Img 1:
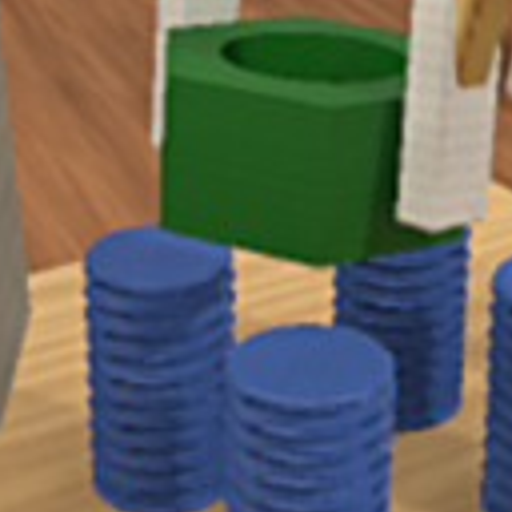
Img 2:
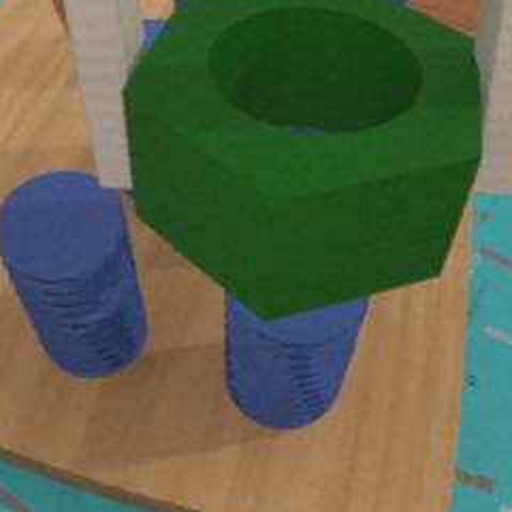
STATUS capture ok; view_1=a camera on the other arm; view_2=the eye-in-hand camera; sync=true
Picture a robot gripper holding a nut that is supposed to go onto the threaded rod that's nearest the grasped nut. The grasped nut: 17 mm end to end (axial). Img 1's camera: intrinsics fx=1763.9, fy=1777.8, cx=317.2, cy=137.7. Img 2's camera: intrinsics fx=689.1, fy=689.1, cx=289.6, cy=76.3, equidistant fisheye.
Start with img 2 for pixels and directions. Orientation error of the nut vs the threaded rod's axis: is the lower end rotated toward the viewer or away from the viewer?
toward

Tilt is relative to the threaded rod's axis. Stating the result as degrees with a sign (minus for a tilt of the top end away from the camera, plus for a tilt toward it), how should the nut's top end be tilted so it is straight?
+4°

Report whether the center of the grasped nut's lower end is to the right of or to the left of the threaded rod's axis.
left

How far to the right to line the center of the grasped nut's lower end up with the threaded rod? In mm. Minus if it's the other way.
1.2

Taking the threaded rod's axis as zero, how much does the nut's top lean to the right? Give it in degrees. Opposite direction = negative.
-1

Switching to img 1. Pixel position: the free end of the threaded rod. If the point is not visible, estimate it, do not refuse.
(309, 359)

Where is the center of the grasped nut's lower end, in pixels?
(304, 206)

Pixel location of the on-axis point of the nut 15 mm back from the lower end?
(314, 74)

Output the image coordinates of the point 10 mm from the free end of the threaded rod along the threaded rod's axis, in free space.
(310, 279)

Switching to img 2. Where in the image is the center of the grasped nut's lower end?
(301, 187)

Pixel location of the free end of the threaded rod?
(298, 277)

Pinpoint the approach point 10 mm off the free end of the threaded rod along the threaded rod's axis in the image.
(305, 233)

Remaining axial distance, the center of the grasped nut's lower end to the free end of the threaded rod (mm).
18.4 mm

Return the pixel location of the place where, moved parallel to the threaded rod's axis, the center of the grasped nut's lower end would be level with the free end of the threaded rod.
(289, 276)

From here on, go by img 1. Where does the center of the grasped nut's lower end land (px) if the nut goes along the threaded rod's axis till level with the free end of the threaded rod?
(303, 355)

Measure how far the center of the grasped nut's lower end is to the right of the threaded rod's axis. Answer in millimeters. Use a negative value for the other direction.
-0.8

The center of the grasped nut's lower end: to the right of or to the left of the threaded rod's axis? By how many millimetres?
left, 0.8 mm
